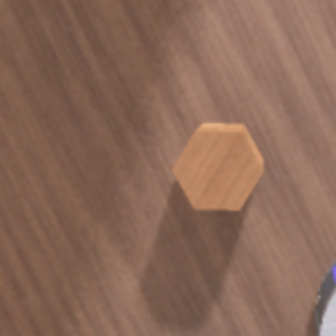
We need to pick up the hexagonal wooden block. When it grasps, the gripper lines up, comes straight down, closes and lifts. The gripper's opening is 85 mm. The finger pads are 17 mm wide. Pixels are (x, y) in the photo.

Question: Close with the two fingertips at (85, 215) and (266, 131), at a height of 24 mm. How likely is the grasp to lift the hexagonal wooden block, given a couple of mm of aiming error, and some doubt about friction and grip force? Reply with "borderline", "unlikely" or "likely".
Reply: likely
